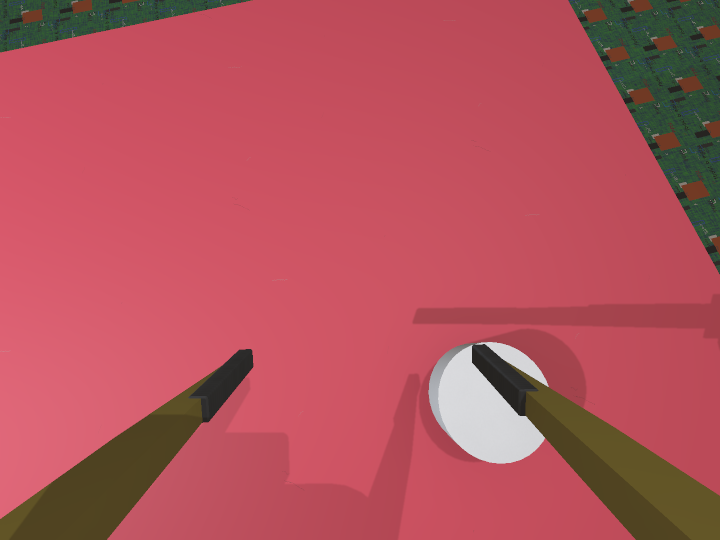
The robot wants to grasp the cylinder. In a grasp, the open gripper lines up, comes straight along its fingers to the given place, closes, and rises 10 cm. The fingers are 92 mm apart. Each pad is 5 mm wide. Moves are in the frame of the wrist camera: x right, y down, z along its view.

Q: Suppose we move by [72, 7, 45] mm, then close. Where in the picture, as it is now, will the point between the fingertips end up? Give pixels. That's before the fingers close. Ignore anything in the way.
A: [490, 346]

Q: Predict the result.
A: A finger catches its edge, and pushes it aside.

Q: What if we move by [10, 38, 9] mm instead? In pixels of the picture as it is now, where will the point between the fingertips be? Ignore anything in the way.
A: [384, 435]

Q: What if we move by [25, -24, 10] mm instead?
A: [417, 297]

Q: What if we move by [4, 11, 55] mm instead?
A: [369, 350]

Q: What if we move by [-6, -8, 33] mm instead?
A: [350, 324]

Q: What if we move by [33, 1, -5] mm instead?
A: [442, 361]

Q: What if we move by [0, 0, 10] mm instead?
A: [362, 349]

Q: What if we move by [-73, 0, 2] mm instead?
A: [191, 354]

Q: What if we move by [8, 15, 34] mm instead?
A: [376, 366]
